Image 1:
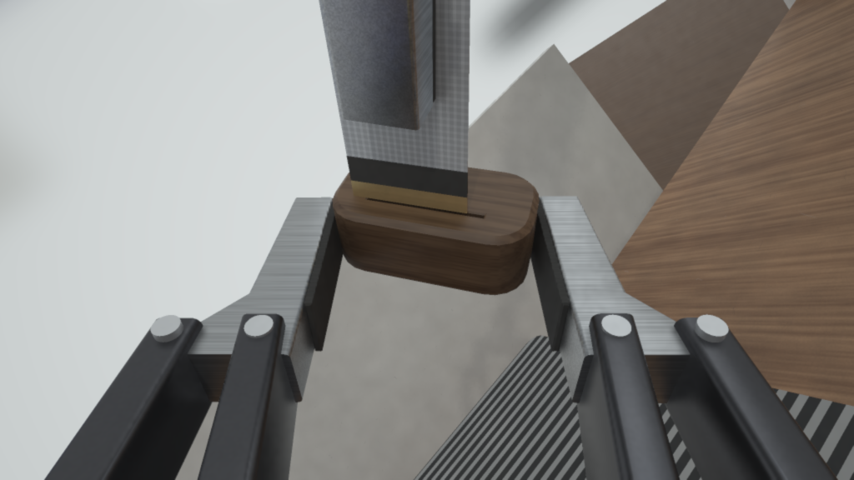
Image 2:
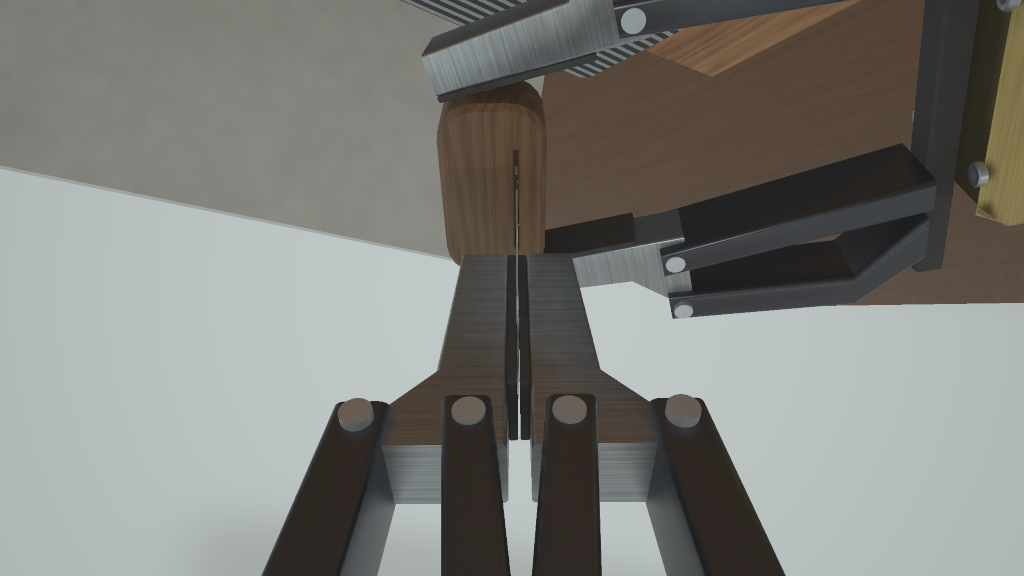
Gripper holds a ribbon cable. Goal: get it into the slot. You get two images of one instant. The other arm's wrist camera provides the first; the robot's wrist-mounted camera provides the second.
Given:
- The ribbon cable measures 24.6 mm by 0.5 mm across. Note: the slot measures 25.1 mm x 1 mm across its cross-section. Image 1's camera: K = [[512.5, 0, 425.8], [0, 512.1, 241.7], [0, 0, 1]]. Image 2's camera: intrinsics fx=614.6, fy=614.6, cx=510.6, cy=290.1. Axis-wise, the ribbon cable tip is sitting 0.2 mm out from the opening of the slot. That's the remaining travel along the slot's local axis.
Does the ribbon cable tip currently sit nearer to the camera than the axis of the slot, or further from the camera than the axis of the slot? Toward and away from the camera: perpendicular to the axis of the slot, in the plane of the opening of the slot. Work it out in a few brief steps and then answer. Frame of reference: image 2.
Image 2: tip at (517, 215), slot at (516, 202)
Image 1: tip at (409, 203), slot at (424, 206)
Let g be the gap along the axis, d the offset away from image 2's camera, and s the offset to the right in image 2
s ≈ 0.1 mm
In image 2 it looks 2.9 mm out along the axis: 0.51 g + 0.86 d = 2.9
In image 1 it looks 0.8 mm out along the axis: 0.77 g + 0.21 d - 0.61 s = 0.8
Solving: g = 0.2 mm, d = 3.2 mm
Answer: further

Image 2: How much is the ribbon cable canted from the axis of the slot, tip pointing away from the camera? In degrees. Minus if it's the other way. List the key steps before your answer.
Tip at (517, 215)
30 mm back along its center line: (517, 300)
If it were straight, that would be at (518, 299)
The difference has a component of 0.5 px further from the camera
At about 4.07 px/mm, that's 0.5 / 4.07 = 0.1 mm
Its rear end leans asin(0.1 / 30) = 0° that way
Answer: 0
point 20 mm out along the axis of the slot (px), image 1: (419, 120)
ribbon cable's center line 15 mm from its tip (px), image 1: (403, 141)
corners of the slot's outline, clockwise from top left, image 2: (513, 151), (518, 150), (519, 247), (515, 247)
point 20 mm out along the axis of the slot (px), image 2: (517, 254)
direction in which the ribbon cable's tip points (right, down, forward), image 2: [0.00, -0.63, 0.78]
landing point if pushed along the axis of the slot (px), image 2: (517, 214)
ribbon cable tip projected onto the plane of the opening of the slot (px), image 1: (409, 204)
